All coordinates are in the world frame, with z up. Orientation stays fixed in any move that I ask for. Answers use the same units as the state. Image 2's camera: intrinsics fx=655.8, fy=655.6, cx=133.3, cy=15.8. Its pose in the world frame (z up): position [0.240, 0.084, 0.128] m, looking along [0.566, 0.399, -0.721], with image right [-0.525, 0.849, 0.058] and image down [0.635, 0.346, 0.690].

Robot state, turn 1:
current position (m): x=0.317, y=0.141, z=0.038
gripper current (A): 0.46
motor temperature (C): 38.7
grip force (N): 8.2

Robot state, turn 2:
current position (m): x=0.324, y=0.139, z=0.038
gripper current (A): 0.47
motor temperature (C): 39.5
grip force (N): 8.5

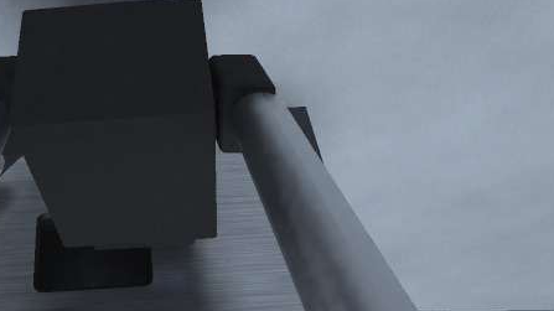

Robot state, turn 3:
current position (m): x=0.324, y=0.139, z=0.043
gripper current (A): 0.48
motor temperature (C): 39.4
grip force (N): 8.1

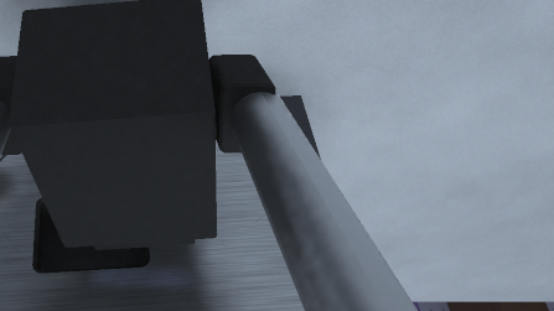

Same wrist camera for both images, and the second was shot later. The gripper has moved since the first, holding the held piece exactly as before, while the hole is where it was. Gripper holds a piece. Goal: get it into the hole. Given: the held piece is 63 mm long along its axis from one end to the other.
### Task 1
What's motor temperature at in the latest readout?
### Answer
39.4 C

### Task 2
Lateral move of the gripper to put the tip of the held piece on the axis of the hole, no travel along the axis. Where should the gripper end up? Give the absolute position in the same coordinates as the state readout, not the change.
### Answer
x=0.331, y=0.128, z=0.045

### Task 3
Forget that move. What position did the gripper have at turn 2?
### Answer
x=0.324, y=0.139, z=0.038

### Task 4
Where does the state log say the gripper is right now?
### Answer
x=0.324, y=0.139, z=0.043
